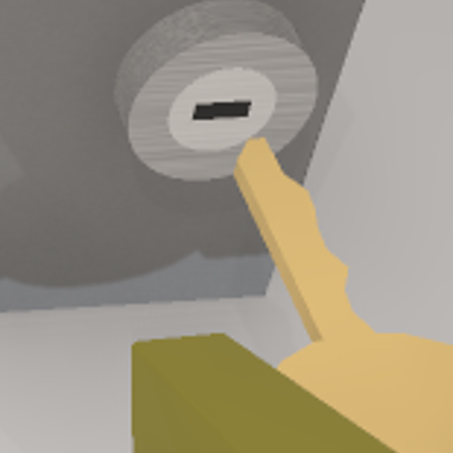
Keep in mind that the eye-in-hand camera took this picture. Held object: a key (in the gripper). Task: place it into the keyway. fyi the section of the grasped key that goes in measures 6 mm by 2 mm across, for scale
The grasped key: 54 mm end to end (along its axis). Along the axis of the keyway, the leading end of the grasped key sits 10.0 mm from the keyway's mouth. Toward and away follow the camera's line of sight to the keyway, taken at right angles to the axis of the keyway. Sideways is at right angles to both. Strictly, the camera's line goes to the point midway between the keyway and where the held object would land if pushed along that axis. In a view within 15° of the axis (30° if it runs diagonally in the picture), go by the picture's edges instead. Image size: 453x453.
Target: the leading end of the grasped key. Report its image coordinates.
(254, 145)
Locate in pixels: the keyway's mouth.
(221, 110)
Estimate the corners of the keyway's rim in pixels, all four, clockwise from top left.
(195, 103), (252, 100), (247, 116), (191, 120)
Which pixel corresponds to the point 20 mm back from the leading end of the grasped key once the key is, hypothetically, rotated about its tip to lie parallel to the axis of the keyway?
(313, 277)
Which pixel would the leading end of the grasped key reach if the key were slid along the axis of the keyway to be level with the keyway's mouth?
(228, 88)
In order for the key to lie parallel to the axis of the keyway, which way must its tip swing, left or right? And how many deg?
right, 1.3°
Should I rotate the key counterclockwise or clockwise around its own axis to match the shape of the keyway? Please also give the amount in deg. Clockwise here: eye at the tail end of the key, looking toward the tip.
clockwise, 0.3°
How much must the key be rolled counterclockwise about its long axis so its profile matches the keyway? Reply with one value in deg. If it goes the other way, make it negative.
-0.3
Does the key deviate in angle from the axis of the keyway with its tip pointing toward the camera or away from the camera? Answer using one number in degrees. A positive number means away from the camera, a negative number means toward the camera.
-2.5
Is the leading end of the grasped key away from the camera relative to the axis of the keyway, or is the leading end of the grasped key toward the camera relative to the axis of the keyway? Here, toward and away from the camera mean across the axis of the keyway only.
toward
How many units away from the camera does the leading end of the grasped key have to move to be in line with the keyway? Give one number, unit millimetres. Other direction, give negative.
2.7
